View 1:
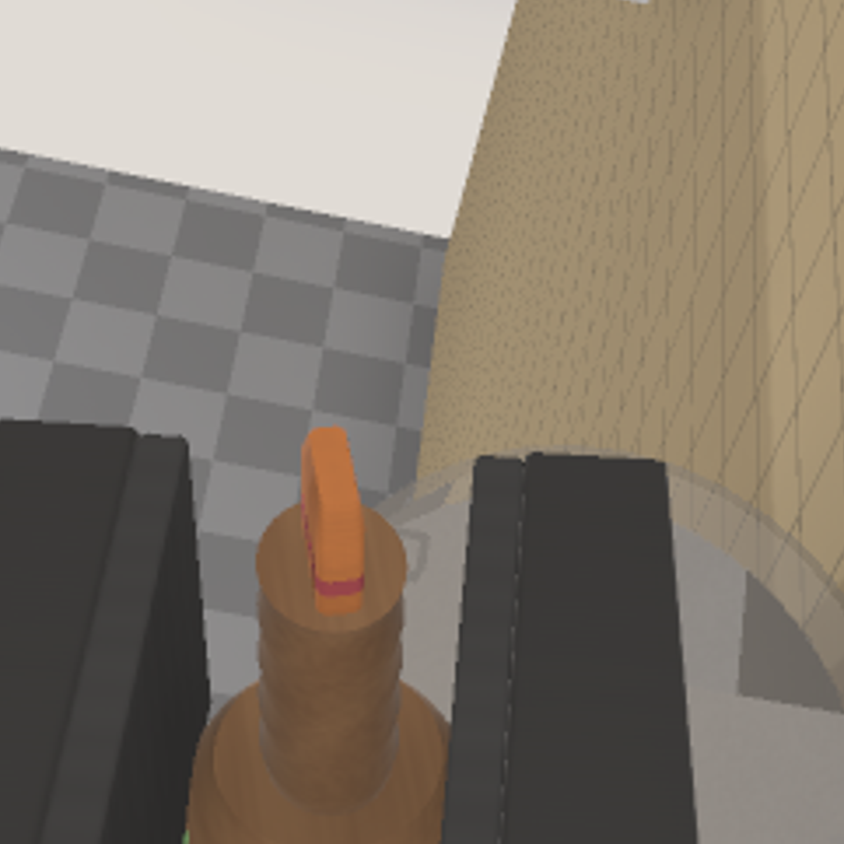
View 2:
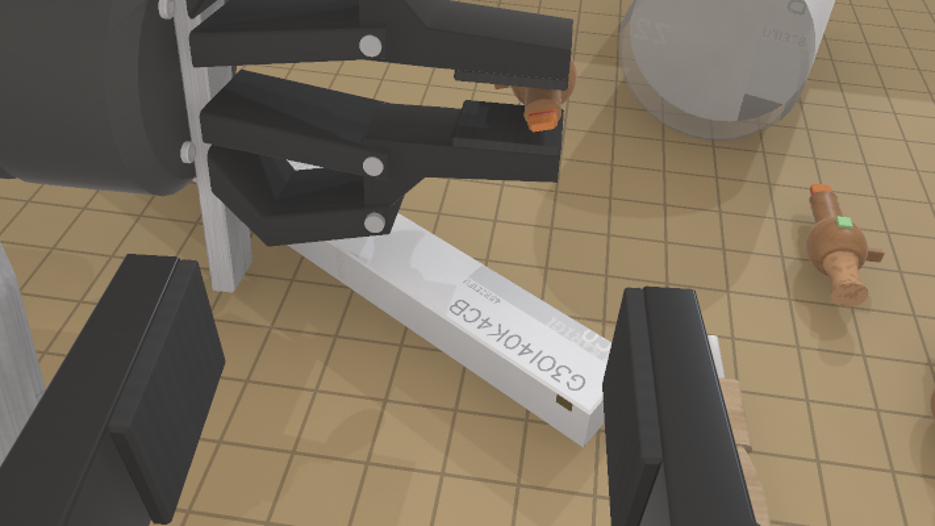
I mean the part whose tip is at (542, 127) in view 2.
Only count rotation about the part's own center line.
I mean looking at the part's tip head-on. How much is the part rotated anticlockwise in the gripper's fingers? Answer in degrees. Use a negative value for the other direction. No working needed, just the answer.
14
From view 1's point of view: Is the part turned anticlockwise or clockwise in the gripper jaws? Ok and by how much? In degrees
Anticlockwise, 14 deg
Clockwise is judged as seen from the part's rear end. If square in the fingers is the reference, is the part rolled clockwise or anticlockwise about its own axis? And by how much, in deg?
Clockwise, 14 deg
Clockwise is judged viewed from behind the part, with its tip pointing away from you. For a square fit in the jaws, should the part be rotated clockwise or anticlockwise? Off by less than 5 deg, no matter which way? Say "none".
Anticlockwise
